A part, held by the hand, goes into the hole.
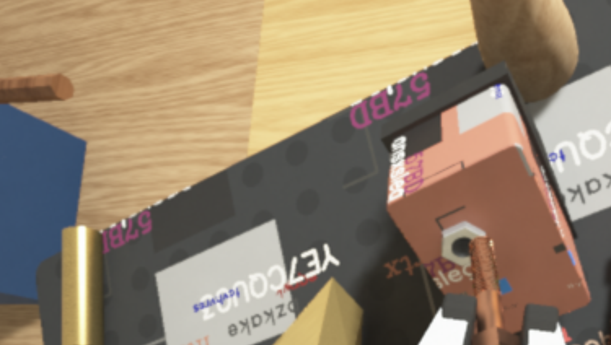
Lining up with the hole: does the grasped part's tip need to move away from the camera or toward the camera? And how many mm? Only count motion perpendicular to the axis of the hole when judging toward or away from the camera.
away, 14 mm
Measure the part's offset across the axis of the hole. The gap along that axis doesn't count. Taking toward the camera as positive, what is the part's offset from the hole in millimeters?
14 mm
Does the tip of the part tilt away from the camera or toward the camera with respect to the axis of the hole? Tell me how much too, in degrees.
0 degrees
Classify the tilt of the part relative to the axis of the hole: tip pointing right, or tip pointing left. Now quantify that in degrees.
0 degrees
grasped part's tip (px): (481, 245)
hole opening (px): (463, 247)
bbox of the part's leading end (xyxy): [469, 235, 493, 255]
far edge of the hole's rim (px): (464, 257)
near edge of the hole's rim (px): (462, 237)
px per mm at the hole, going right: 2.8
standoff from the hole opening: 20 mm
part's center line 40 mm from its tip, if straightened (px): (491, 332)
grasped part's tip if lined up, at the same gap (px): (466, 282)
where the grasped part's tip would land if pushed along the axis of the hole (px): (477, 211)
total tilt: 0 degrees
